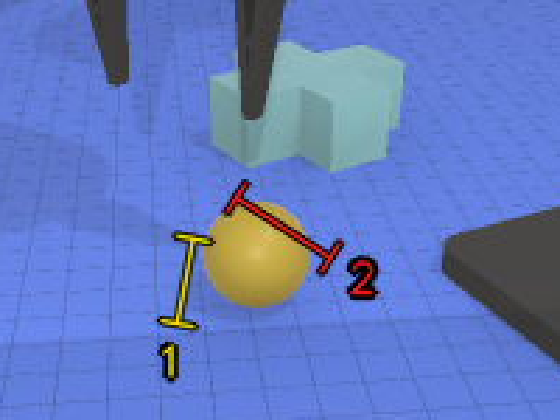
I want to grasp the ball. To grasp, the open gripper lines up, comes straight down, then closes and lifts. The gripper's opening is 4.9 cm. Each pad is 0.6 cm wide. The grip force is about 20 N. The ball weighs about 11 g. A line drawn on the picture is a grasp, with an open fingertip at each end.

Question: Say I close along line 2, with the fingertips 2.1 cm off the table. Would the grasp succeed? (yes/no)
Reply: no
